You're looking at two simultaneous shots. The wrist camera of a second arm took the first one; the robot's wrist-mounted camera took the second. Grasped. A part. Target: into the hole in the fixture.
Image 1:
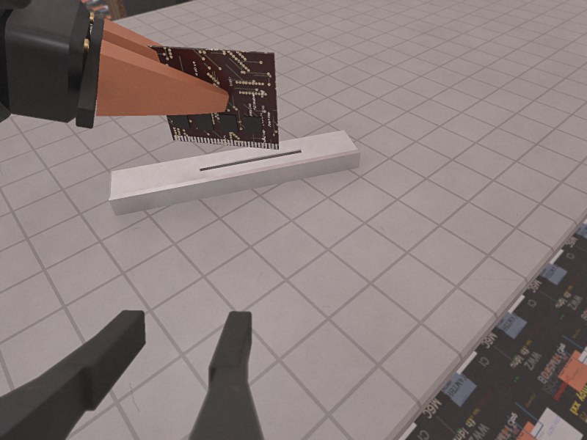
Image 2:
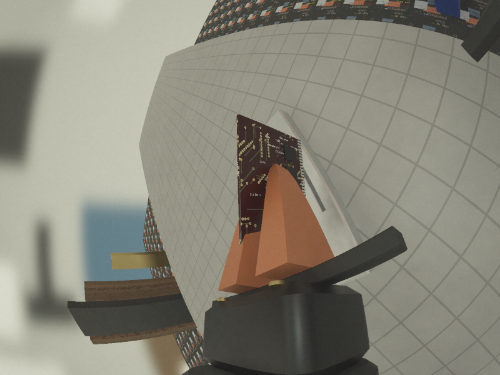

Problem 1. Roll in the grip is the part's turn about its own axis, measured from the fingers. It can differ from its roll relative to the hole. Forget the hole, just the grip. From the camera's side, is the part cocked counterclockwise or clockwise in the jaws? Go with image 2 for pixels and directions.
clockwise

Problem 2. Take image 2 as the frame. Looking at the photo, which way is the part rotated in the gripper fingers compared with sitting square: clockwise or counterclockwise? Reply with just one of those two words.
clockwise

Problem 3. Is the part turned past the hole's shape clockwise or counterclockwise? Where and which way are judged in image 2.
clockwise

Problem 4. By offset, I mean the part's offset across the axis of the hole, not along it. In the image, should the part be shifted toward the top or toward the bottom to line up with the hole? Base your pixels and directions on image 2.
Toward the top

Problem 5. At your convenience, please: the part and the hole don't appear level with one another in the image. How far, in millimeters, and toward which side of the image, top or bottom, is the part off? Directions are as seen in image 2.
Toward the bottom, 8.2 mm

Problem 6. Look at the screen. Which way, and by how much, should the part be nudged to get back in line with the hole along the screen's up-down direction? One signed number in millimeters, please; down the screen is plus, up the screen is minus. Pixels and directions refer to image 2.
-8.2 mm

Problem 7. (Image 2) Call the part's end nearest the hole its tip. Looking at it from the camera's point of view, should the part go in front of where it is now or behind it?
behind

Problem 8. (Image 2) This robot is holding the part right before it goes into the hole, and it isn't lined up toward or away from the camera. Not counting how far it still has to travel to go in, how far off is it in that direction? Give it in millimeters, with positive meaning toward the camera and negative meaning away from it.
+12.9 mm

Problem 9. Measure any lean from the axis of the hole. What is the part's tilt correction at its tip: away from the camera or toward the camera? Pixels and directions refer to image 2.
The tip needs 2° toward the camera.
